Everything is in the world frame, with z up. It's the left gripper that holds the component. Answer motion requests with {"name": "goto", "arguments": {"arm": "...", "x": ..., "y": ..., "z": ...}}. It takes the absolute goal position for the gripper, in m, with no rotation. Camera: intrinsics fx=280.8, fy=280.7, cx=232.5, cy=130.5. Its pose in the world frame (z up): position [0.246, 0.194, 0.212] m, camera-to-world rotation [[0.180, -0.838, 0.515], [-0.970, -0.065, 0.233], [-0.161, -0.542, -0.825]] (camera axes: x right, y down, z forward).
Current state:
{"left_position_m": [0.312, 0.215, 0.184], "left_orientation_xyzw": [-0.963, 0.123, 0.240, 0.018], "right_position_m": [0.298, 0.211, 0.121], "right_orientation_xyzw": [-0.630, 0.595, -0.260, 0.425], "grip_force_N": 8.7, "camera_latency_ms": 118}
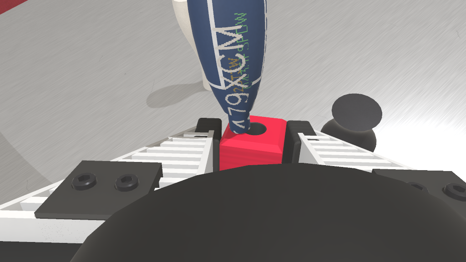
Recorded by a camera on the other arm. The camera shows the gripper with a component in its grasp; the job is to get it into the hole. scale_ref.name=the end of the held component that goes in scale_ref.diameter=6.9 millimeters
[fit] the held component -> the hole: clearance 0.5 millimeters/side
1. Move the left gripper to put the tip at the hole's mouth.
{"name": "goto", "arguments": {"arm": "left", "x": 0.313, "y": 0.211, "z": 0.183}}

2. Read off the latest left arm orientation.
[-0.963, 0.123, 0.240, 0.018]
